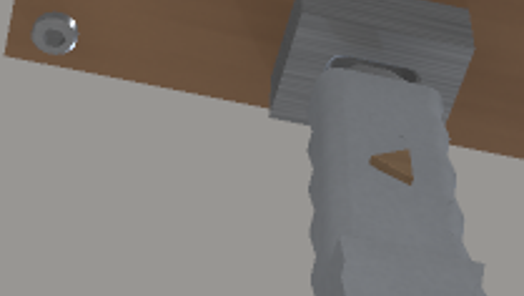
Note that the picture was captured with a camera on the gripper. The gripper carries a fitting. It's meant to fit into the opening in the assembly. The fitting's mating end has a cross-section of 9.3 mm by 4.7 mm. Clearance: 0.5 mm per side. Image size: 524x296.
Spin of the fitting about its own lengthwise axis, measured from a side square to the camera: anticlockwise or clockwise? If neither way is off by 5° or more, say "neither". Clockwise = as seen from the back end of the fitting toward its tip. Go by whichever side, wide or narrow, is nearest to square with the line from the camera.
clockwise

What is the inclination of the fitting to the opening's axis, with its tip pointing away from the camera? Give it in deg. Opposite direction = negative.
+6

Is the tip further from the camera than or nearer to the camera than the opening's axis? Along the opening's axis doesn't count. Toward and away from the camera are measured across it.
nearer

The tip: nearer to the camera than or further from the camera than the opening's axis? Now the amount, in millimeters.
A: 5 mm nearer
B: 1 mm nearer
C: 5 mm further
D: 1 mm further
B

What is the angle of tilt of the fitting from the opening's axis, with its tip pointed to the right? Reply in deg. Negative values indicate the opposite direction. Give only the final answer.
-2

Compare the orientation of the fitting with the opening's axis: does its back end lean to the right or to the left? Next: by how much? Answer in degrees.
right, 2°

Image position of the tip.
(371, 75)

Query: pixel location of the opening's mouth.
(370, 84)

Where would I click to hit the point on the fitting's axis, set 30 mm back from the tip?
(389, 253)

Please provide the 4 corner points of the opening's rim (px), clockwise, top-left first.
(333, 56), (419, 74), (406, 110), (321, 93)

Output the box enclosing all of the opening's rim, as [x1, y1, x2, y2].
[321, 56, 419, 110]

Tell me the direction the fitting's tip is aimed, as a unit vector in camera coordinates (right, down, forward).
[-0.03, -0.39, 0.92]

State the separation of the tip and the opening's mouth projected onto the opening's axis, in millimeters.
0 mm

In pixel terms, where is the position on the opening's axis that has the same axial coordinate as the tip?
(370, 85)

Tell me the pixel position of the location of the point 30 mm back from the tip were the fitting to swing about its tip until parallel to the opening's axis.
(381, 277)

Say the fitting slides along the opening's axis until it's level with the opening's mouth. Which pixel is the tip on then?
(371, 74)
